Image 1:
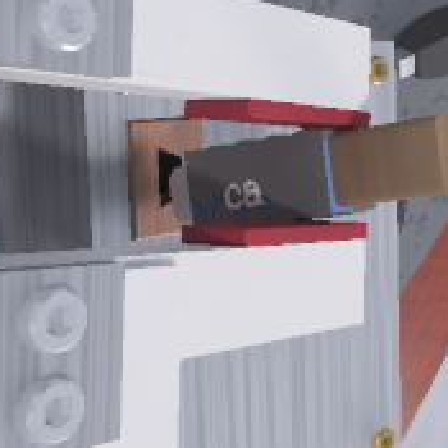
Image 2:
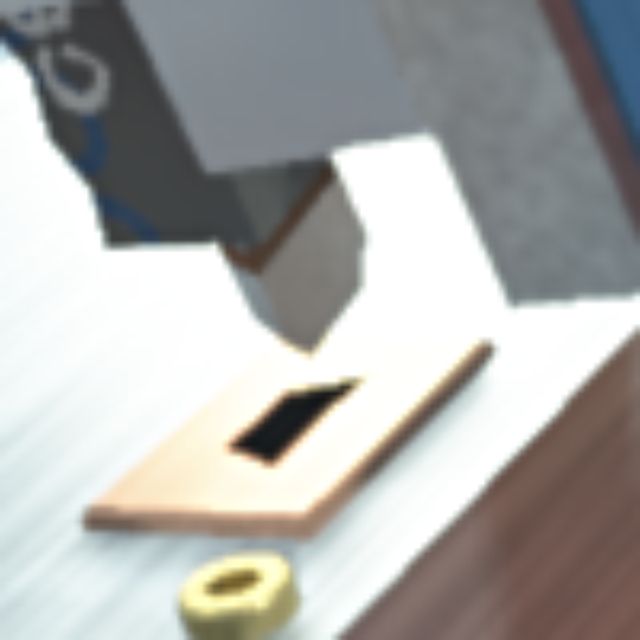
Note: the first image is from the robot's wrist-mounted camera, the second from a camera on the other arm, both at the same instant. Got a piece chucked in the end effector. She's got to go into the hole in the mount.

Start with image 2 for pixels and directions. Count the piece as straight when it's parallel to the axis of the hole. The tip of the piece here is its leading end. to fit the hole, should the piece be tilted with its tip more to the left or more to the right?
left

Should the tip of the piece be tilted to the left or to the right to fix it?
The tip should be tilted to the left.

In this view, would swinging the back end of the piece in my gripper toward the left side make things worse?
Yes

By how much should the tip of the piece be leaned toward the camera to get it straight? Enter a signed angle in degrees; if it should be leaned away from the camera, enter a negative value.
6°

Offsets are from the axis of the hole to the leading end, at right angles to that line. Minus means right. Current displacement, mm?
-2.7 mm

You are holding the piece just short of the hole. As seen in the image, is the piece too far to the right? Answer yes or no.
Yes

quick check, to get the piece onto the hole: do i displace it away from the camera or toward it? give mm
toward the camera, 1.0 mm

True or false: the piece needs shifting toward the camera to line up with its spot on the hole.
True

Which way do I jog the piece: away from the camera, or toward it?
toward
